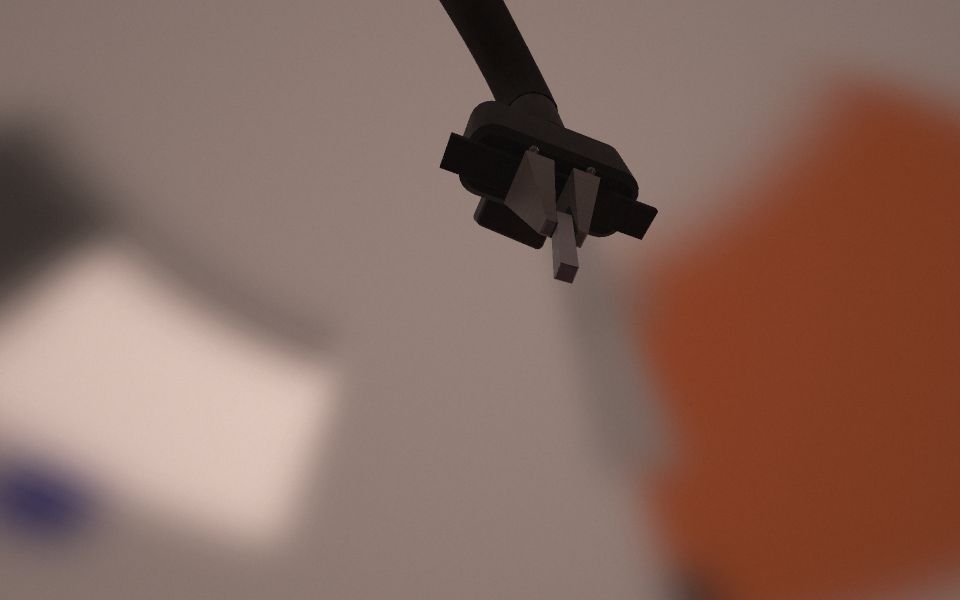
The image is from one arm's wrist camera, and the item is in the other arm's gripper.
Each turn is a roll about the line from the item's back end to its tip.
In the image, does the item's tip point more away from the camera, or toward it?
Toward
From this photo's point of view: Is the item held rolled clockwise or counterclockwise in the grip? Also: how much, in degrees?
Counterclockwise, 6°
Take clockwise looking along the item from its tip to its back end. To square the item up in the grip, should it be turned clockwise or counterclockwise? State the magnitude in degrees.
Clockwise, 6°
